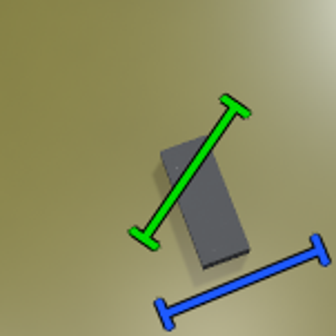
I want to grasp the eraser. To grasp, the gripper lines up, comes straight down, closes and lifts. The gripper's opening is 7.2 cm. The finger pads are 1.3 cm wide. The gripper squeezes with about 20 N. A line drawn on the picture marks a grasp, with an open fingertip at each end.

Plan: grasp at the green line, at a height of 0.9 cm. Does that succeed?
Yes.
